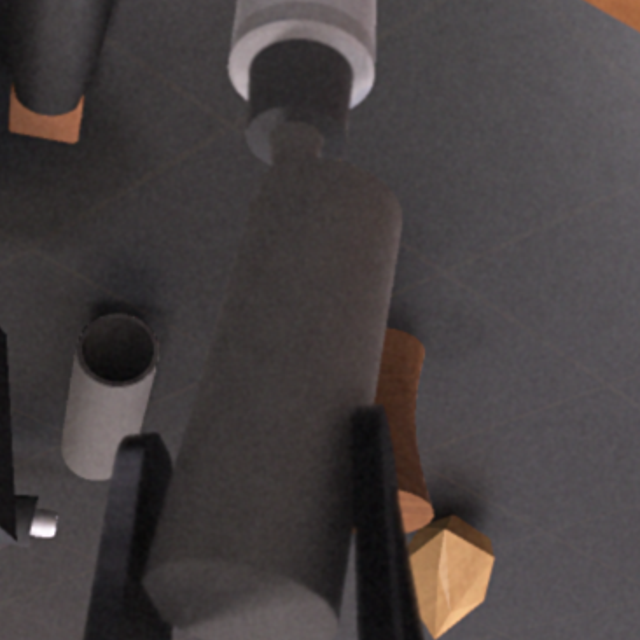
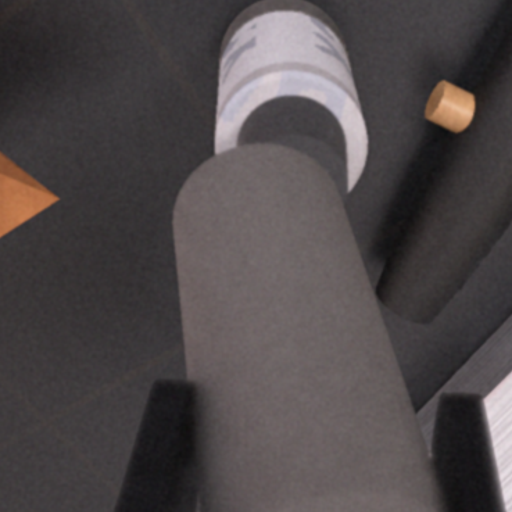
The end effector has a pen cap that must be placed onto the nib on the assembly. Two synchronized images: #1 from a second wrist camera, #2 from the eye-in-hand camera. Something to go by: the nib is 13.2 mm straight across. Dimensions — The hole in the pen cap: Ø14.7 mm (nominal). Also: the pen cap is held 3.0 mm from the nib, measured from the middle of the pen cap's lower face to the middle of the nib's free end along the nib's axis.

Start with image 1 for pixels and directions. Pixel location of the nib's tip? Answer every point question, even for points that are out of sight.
(292, 185)

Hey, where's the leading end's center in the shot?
(327, 208)

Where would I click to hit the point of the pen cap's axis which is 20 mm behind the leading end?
(294, 357)

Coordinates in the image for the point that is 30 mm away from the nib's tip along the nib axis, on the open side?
(272, 430)

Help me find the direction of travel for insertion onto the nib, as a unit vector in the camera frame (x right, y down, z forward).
[0.04, -0.72, 0.69]

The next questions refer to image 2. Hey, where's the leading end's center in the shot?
(258, 219)

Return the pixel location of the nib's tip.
(297, 214)

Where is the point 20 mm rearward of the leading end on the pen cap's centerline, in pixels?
(285, 342)

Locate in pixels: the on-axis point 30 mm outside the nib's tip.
(312, 380)

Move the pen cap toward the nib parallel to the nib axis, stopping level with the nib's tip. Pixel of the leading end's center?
(258, 207)

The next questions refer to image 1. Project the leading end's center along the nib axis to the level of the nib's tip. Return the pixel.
(328, 187)

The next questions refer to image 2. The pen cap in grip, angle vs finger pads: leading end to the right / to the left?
Left

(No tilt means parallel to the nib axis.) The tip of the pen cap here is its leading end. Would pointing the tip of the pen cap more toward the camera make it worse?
Yes

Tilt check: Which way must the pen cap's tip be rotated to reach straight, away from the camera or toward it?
The tip must be rotated 6° away from the camera.

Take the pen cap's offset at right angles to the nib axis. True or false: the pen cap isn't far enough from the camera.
True

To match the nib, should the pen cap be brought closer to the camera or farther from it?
Farther

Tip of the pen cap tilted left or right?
Left

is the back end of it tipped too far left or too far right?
right

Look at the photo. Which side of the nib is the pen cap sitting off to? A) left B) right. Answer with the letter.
A

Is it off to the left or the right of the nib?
left
